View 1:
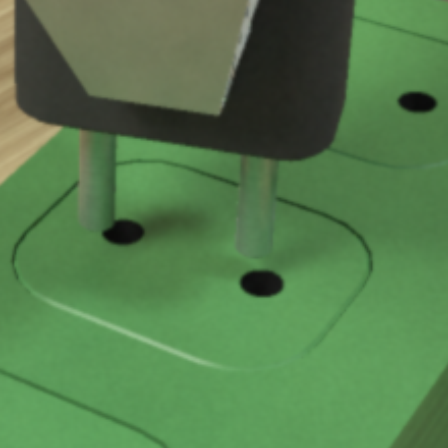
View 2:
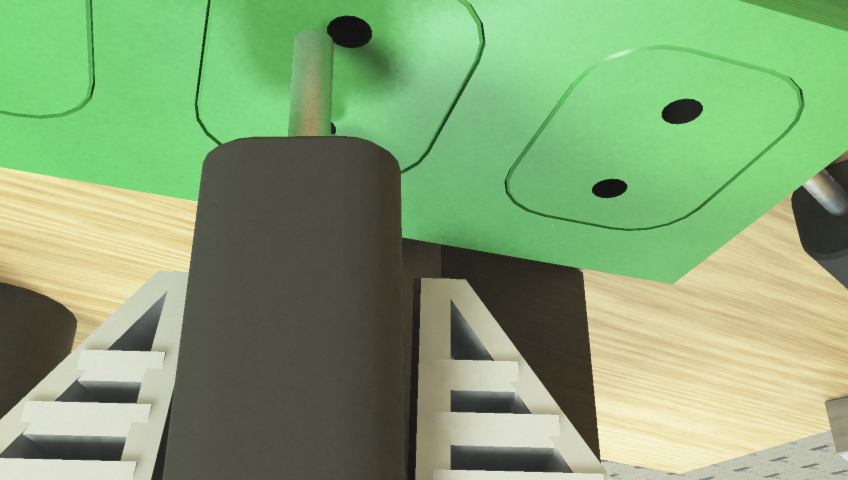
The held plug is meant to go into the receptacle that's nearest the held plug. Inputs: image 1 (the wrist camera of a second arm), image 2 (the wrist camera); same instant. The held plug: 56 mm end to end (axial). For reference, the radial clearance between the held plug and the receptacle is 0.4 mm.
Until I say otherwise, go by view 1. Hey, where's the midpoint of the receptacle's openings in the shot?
[191, 257]
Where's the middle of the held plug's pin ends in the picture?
[174, 236]
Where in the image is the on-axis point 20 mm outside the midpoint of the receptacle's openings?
[192, 119]
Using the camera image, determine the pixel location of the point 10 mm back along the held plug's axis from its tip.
[177, 166]
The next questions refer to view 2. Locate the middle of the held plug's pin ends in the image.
[322, 94]
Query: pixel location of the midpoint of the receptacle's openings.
[331, 84]
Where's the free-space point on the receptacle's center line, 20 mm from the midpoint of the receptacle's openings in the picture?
[319, 220]
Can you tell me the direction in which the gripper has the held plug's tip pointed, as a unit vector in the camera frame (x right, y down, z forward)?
[-0.03, -0.88, 0.48]
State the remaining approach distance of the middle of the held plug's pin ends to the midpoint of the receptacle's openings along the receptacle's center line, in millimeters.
3.3 mm
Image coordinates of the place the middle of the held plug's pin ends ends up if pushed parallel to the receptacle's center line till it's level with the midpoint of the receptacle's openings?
[324, 73]
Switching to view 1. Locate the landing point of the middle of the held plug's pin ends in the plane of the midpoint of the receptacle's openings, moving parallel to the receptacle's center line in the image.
[173, 258]
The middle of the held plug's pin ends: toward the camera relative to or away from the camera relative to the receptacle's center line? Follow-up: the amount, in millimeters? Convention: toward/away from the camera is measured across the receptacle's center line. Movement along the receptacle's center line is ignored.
0.4 mm toward
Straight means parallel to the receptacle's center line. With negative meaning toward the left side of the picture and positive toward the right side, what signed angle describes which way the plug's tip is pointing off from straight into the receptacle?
-2°
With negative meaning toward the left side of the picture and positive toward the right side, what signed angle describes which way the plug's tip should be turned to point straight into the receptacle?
+2°
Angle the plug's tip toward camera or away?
away
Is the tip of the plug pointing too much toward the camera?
Yes
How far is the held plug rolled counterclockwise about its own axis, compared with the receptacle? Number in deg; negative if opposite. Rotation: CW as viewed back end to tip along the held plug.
17
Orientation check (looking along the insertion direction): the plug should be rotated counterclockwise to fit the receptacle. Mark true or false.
False
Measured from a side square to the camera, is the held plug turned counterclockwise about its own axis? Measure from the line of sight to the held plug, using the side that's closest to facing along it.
no
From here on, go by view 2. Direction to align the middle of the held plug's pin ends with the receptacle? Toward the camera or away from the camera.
away
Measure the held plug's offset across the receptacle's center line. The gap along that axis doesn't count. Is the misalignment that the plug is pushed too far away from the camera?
No
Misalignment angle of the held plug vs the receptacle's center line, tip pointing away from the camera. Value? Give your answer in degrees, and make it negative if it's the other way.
-1
